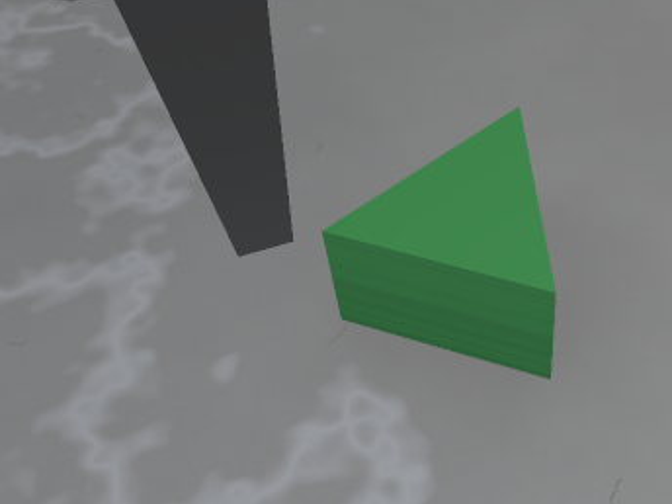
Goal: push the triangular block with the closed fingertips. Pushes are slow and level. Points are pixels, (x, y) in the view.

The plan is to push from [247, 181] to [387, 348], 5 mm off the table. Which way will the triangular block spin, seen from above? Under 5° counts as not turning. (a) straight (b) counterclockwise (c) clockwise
b
